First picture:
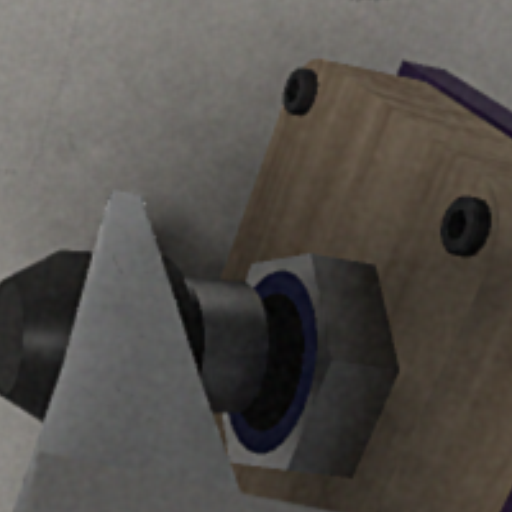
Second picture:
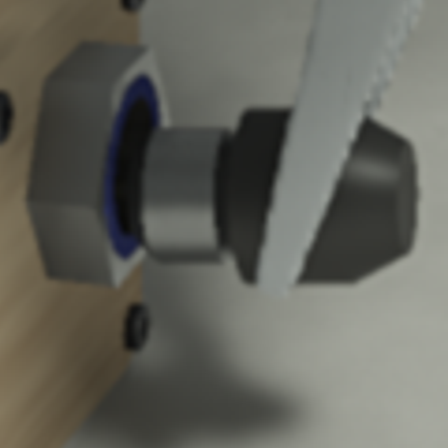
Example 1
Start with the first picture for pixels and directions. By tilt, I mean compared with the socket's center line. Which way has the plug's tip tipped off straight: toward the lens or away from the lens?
Away from the lens, by 2°.

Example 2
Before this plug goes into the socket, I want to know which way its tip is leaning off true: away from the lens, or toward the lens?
Away from the lens

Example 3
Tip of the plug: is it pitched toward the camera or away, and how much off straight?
Away, 2°

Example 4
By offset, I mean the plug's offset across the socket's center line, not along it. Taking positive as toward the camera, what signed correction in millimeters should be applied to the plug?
+3.5 mm

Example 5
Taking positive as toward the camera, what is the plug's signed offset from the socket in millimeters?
-3.5 mm

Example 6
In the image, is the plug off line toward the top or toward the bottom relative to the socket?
Toward the top

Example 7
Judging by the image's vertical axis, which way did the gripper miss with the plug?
Up

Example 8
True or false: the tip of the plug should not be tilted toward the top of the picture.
True
